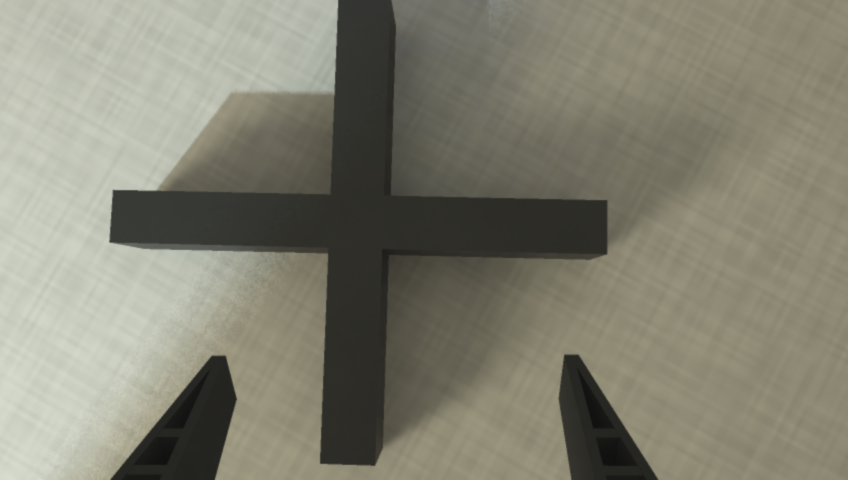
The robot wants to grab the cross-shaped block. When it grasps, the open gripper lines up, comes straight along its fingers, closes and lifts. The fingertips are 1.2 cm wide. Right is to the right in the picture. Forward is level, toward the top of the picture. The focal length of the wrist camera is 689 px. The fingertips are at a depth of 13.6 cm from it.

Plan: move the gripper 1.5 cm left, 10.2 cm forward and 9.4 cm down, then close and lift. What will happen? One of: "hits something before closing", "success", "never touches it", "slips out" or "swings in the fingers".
success
